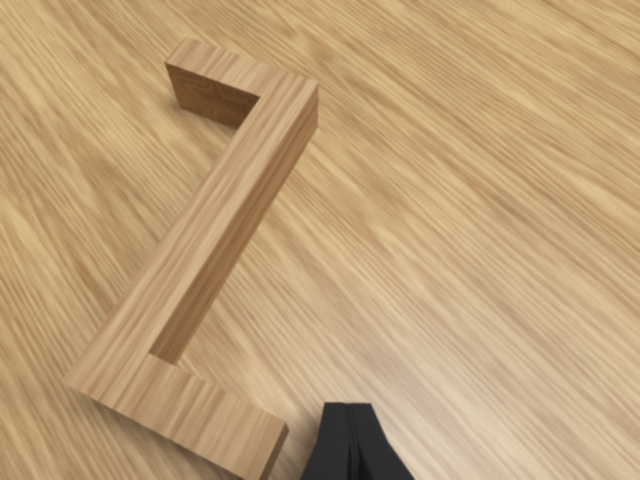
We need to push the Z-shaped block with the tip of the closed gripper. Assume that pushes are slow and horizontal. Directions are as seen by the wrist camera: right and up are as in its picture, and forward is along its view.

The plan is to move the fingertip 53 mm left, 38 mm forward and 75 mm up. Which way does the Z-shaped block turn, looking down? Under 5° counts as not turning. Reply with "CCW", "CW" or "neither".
neither

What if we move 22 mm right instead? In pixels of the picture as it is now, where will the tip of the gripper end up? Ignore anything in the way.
(422, 439)

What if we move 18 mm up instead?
(346, 378)
